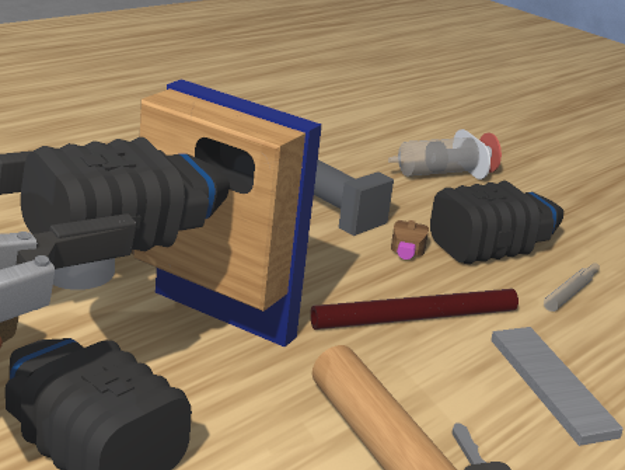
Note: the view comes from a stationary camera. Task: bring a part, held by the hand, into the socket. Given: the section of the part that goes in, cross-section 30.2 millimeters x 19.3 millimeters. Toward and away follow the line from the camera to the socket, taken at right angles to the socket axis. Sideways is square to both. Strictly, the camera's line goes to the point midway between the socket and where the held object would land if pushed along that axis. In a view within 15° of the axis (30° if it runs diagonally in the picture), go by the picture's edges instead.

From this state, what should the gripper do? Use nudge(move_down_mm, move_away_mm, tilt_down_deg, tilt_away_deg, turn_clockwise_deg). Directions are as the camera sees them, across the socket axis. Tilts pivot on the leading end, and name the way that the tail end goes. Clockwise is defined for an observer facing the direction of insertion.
nudge(-5.5, -4.1, 16, -15, -8)
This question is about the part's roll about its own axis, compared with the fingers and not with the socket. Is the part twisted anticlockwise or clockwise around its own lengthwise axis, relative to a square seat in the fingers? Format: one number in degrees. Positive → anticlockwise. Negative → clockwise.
0
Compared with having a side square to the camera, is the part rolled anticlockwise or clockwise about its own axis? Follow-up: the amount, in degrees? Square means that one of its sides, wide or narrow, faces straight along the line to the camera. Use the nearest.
Clockwise, 34°
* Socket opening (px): (224, 165)
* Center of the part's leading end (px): (219, 182)
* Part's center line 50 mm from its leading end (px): (110, 197)
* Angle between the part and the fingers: 0°
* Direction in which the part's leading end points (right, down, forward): [0.73, -0.09, 0.68]
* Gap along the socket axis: 3.1 mm
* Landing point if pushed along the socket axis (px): (223, 180)
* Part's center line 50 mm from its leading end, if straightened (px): (141, 222)
